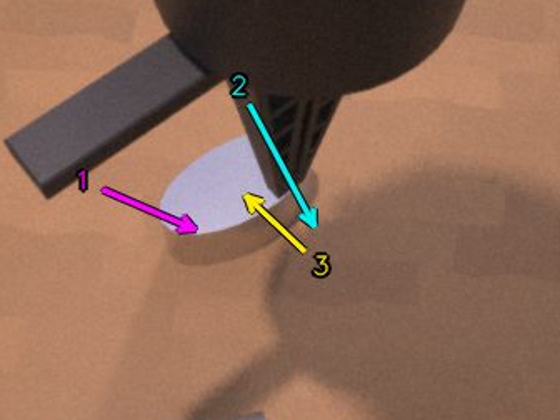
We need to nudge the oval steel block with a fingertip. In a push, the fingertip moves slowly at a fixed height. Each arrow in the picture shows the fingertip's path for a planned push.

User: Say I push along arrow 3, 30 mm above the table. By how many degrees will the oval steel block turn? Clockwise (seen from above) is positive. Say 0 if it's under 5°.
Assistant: 0
